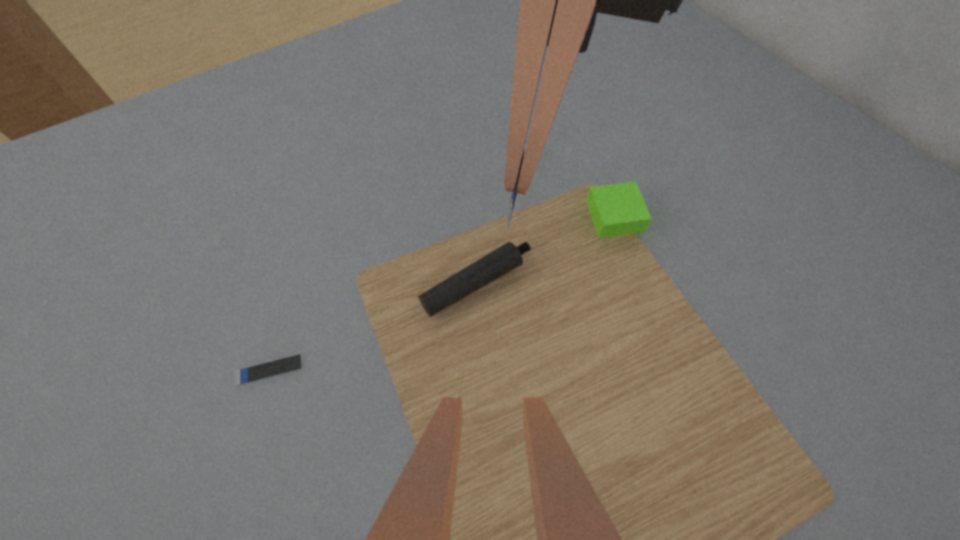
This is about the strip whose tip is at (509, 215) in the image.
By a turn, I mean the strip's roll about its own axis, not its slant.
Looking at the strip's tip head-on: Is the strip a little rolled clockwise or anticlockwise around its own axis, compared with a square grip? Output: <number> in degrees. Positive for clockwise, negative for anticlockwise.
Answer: -5

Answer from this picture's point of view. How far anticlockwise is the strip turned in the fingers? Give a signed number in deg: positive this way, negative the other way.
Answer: +5
